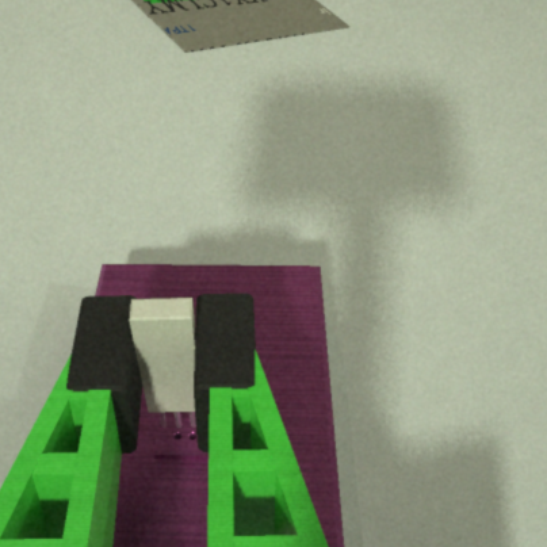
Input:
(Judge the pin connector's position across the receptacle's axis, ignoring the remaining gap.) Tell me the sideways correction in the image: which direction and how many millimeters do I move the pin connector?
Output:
Right, 2.1 mm

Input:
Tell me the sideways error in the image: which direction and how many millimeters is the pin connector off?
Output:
Left, 2.1 mm

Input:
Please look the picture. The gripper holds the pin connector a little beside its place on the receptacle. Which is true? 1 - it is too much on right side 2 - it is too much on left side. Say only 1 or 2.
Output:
2

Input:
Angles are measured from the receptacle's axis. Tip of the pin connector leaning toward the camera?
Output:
No

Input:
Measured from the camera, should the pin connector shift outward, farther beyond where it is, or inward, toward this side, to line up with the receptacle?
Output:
Inward

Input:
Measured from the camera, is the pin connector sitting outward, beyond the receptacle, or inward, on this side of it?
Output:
Outward

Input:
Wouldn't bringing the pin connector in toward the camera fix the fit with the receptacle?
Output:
Yes
